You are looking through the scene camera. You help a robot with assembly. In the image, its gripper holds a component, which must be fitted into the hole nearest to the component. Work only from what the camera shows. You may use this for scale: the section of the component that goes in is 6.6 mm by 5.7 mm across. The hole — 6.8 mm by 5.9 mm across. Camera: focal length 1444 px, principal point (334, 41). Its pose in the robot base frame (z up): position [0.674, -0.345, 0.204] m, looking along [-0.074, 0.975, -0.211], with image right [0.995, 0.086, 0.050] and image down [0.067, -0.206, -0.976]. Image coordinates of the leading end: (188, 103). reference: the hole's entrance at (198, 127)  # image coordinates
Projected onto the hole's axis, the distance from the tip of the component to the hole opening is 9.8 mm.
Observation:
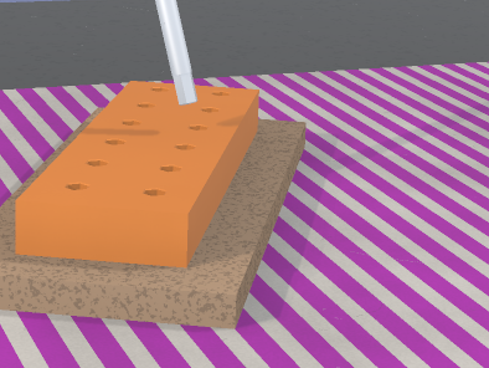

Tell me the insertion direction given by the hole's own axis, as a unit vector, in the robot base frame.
[0.00, 0.00, -1.00]
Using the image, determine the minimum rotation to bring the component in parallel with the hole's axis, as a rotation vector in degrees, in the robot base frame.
[8, 16, 0]
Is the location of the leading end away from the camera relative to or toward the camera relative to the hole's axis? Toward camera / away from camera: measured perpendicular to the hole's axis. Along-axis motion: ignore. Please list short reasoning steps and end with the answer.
Leading end at (188, 103), hole at (198, 127)
Gap along the axis ≈ 9.8 mm
Pushed straight in, it lands at (187, 132)
Its miss has a component of 5.4 px toward the camera
Scale that way ≈ 0.83 px/mm
Offset = 5.4 / 0.83 = 6.5 mm
Answer: toward
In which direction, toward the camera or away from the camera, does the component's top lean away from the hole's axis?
away
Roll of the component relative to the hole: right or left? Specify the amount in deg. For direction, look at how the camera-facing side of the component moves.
Hard to tell from this view: somewhere between 1° left and 28° right. A closer look or another angle would help.
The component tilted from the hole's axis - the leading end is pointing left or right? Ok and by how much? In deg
right, 14°
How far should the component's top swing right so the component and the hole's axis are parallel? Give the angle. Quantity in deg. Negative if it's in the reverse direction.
+14
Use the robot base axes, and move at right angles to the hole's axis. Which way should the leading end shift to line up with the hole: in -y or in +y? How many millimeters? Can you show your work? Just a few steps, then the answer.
Move right ≈ 3.3 mm, along [0.98, 0.17, 0.00]
Move away from the camera ≈ 6.5 mm, along [-0.17, 0.98, 0.00]
y: 3.3 × 0.17 + 6.5 × 0.98 = 6.9 mm
Answer: +y, 6.9 mm
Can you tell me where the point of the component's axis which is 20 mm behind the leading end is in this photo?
(175, 43)
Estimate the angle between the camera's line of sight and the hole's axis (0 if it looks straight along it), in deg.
74°
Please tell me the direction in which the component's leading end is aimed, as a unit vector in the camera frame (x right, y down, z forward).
[0.21, 0.98, 0.05]
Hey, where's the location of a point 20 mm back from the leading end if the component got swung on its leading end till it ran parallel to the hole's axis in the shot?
(190, 43)
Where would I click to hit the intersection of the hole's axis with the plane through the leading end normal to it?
(199, 98)
